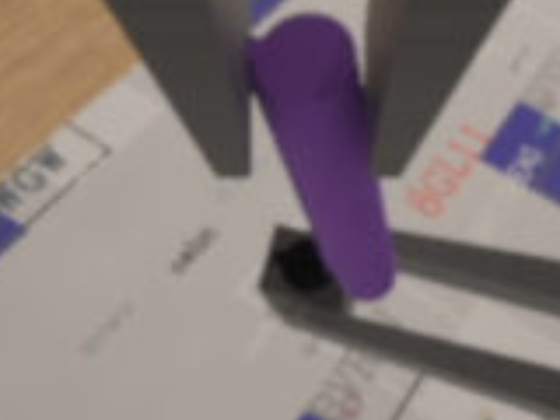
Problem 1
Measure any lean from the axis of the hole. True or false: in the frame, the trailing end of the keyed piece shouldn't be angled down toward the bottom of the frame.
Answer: False
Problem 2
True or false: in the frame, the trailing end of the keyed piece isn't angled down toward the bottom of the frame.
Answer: True
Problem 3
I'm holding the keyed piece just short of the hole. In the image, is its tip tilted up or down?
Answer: Down
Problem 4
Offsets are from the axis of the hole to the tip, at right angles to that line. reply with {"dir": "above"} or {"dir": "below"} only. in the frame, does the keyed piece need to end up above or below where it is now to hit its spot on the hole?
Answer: {"dir": "above"}
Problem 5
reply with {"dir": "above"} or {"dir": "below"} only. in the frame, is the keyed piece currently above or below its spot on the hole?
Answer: {"dir": "below"}
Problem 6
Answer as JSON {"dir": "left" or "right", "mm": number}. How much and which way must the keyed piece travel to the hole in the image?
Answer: {"dir": "left", "mm": 11.2}
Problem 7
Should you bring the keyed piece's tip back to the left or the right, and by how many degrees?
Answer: The left, 6°
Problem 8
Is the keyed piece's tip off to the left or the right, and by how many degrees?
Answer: The right, 6°
